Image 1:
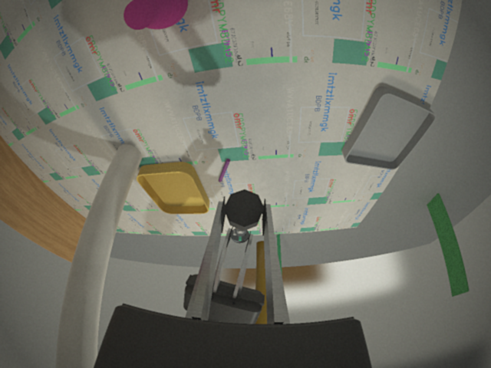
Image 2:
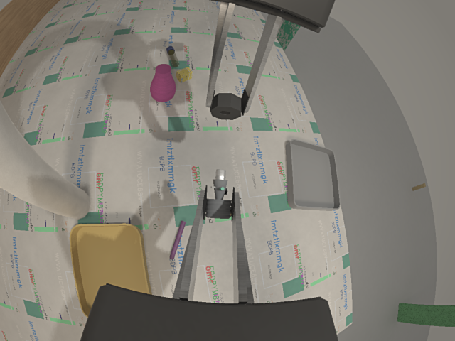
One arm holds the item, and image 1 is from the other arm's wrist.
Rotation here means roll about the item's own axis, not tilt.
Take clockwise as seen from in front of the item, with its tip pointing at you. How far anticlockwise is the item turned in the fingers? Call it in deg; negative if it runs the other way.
14
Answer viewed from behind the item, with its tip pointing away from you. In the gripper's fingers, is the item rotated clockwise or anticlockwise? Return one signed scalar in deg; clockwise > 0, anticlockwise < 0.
14
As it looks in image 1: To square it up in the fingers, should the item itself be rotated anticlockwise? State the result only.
No
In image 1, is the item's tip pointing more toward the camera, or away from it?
Toward
